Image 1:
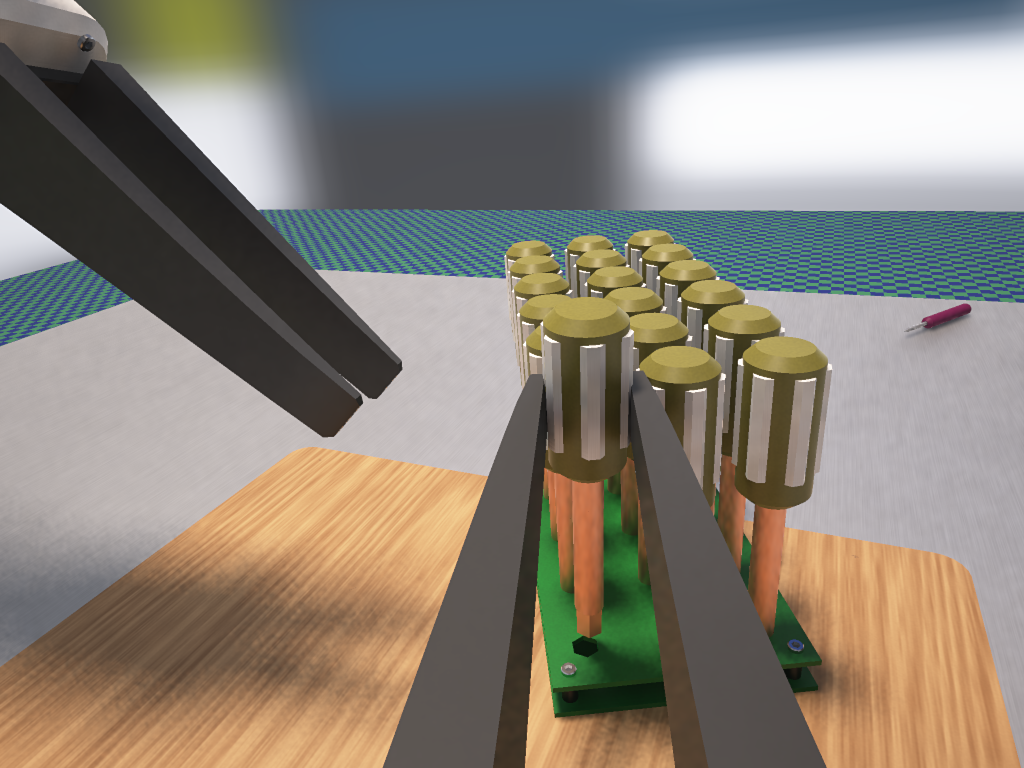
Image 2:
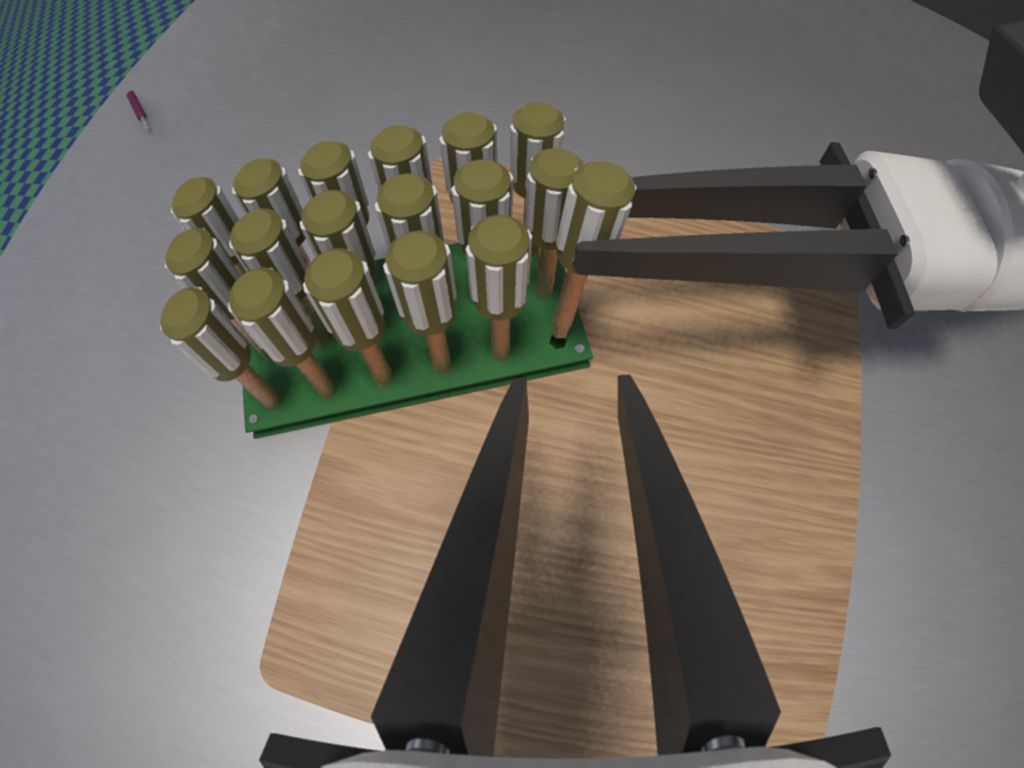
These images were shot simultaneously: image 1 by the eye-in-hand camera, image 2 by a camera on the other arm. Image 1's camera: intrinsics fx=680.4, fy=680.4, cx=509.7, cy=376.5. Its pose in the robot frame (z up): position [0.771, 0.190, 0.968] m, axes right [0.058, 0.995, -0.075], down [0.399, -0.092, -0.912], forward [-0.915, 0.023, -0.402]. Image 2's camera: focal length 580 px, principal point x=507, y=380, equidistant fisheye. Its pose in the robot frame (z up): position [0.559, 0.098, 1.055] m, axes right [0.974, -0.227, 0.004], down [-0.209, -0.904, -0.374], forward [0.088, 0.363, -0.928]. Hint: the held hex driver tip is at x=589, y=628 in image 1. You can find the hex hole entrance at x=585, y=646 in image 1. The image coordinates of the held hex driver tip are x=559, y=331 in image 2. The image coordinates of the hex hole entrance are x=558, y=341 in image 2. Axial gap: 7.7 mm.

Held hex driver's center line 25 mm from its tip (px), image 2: x=567, y=304
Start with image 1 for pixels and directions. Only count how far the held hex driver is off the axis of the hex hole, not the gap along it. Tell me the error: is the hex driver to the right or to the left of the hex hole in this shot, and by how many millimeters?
To the right, 1 millimeter
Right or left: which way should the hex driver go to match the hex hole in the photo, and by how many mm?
Left, 1 mm
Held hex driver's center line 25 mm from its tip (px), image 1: x=588, y=566
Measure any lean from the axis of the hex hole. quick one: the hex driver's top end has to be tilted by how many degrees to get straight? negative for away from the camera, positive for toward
-4°
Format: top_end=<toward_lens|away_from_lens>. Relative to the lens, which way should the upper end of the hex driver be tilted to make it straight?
top_end=away_from_lens
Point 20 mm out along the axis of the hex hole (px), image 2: x=561, y=322
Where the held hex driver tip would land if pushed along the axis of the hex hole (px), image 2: x=558, y=338
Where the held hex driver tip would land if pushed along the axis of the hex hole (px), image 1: x=589, y=647
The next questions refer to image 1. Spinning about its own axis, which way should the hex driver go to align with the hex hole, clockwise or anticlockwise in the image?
It should go anticlockwise.
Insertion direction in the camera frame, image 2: [0.00, 0.37, 0.93]
